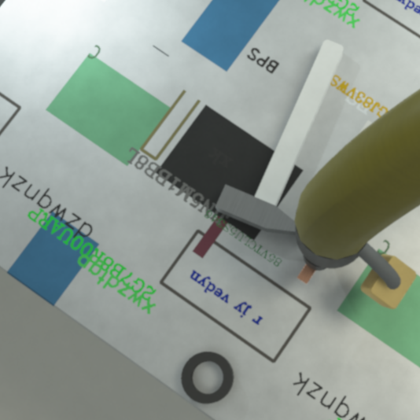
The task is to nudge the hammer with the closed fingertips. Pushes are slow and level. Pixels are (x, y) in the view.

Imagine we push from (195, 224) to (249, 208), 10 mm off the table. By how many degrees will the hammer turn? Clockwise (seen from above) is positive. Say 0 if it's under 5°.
22
